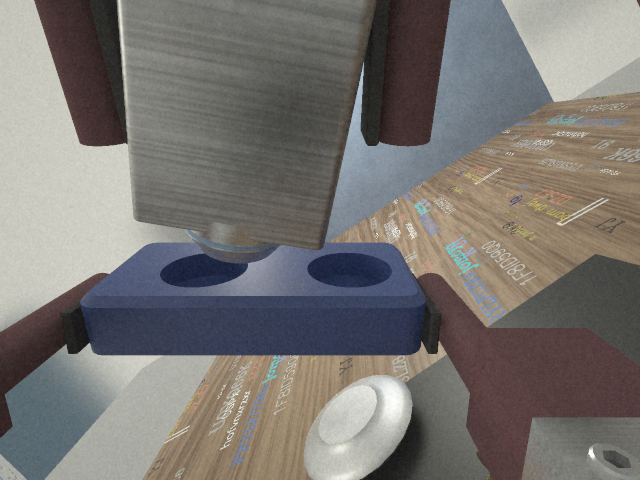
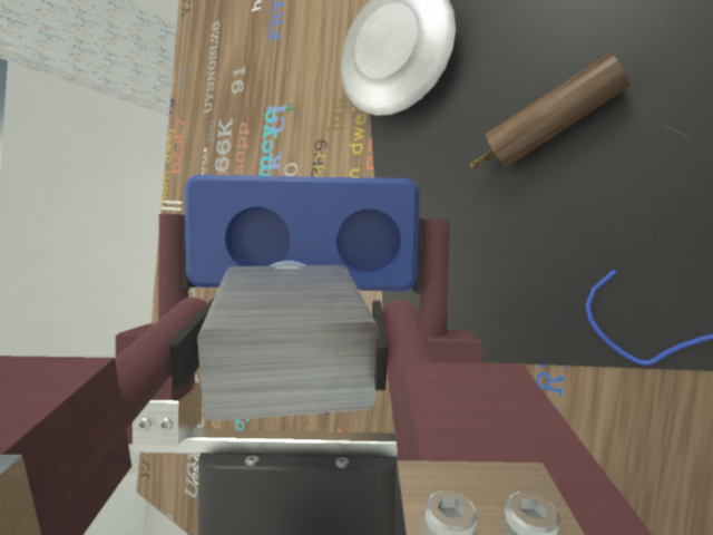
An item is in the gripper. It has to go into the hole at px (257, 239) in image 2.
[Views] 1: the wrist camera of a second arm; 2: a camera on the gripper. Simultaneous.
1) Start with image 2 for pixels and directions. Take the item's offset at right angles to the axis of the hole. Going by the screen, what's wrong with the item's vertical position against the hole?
It's low

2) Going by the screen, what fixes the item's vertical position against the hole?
Bring it higher

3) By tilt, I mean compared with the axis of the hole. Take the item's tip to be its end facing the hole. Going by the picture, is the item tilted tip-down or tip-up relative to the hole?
tip-up

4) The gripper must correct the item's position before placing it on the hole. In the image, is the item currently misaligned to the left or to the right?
To the right

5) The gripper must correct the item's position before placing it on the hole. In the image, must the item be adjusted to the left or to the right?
To the left

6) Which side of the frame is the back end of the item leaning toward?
Right
